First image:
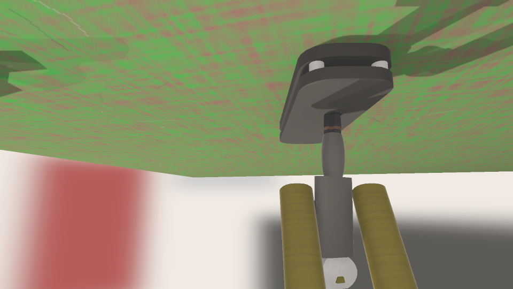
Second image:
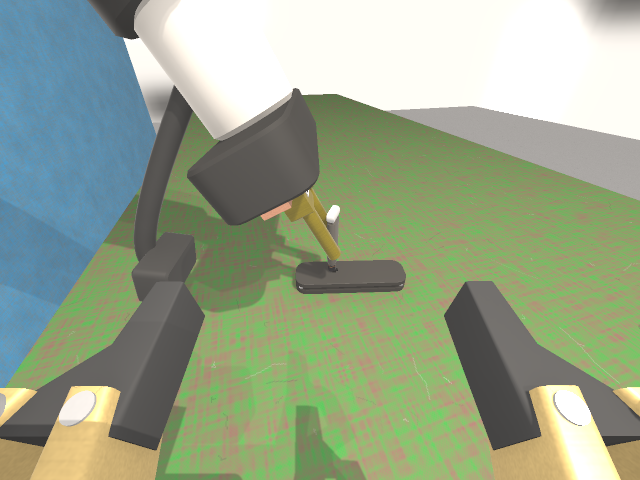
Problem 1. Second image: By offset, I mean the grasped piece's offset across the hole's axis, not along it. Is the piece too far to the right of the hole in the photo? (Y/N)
N
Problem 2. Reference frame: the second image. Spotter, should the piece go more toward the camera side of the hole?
No
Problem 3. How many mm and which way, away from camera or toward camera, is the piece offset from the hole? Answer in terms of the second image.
1.2 mm toward the camera.
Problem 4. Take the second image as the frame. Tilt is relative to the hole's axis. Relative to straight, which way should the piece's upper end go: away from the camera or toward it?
Its upper end should go away from the camera.
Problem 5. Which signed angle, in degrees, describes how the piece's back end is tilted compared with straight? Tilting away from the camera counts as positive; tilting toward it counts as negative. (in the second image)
-2°
